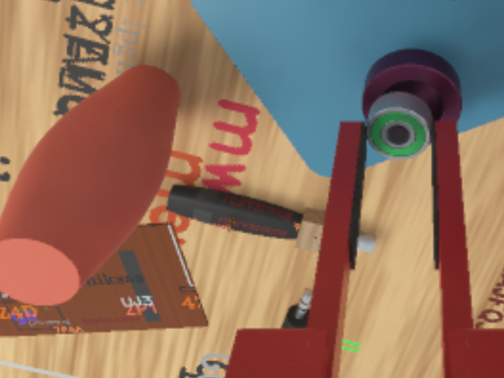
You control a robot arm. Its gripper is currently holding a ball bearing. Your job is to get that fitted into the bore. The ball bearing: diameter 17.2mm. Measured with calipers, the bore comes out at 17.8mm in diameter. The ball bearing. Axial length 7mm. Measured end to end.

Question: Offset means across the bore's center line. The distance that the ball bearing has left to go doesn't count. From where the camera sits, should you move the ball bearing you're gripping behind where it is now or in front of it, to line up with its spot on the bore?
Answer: In front

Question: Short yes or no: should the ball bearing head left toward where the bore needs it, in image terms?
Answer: No

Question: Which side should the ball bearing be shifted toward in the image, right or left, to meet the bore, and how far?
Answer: Right, 2.8 mm
